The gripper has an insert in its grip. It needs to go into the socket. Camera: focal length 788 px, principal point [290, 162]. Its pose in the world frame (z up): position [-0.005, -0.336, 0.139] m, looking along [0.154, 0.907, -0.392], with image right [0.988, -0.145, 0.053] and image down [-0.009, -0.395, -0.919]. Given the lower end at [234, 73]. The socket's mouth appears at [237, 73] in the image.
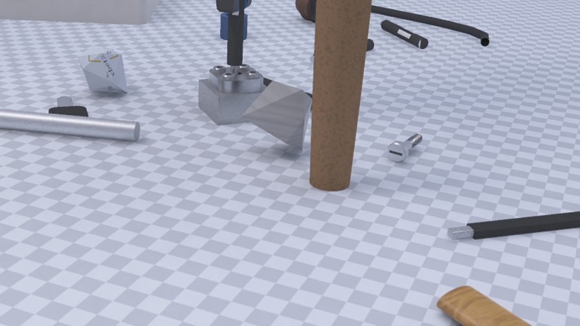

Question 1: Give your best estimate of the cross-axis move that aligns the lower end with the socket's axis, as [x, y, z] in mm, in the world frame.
[1.7, 1.5, 0.0]
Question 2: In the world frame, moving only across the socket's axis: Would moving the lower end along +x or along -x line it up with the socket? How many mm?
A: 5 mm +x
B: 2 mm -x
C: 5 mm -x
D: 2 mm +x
D
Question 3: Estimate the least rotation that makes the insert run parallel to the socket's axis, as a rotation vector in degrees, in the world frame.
[3, -1, 0]
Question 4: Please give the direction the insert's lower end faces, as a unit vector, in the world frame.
[-0.01, -0.04, -1.00]
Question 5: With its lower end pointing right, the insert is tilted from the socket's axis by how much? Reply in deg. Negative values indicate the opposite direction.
0
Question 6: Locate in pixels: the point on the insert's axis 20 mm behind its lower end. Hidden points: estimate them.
[235, 34]
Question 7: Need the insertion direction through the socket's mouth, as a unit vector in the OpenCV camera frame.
[-0.05, 0.92, 0.39]
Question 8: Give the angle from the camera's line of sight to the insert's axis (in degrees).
76
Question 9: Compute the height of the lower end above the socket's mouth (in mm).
0
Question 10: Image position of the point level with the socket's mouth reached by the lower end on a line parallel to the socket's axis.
[234, 74]
